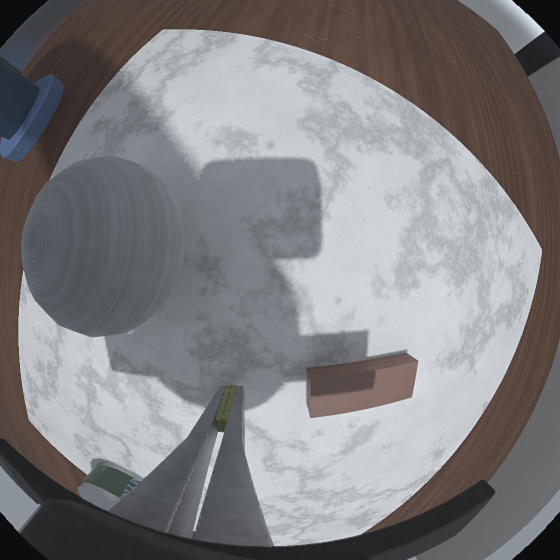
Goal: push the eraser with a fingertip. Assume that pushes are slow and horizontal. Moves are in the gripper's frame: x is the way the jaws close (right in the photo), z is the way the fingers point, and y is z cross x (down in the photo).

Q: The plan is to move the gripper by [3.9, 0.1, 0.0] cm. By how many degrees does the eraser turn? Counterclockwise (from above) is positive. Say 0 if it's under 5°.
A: 0

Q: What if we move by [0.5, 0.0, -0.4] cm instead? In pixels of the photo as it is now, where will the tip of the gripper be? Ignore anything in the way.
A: [243, 395]
